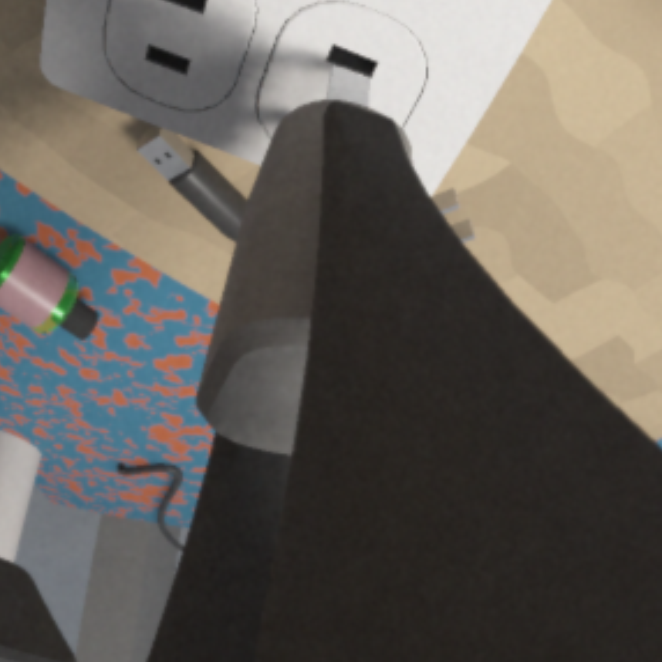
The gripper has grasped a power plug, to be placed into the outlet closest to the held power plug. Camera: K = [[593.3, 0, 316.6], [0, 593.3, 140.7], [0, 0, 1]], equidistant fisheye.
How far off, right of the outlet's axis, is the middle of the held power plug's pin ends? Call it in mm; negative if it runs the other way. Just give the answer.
0.1
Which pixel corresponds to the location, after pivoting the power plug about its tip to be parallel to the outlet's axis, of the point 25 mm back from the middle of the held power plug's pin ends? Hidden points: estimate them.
(314, 203)
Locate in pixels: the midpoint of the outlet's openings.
(338, 91)
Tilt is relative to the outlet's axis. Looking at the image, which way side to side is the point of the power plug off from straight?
Left
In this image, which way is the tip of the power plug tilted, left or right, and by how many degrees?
Left, 2 degrees
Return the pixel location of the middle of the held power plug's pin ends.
(336, 104)
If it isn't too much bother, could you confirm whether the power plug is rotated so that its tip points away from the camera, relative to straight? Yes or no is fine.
No
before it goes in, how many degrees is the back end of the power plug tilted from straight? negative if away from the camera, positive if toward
-4°
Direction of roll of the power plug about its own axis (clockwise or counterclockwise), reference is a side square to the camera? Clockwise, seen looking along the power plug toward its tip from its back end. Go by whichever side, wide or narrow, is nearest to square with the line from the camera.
Clockwise
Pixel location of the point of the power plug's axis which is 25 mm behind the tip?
(320, 213)
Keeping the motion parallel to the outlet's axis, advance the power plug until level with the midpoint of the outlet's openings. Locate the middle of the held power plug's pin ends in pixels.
(339, 91)
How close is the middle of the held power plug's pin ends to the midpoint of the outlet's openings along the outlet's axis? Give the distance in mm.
4.1 mm
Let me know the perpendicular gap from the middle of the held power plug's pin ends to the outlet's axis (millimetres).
0.1
